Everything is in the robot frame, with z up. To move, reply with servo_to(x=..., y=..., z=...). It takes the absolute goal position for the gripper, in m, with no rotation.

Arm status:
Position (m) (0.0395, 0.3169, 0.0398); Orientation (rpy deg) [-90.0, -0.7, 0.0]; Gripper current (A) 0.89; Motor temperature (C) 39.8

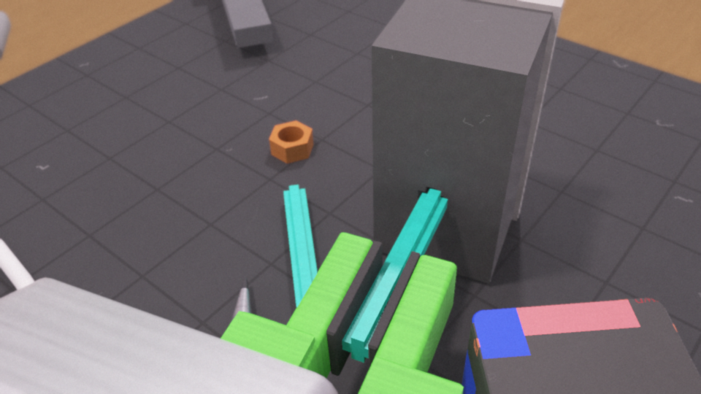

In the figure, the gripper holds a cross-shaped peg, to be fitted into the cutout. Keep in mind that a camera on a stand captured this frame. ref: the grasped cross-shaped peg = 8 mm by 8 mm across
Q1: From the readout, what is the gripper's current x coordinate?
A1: 0.0395 m
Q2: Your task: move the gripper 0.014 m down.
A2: servo_to(x=0.0395, y=0.3169, z=0.0258)
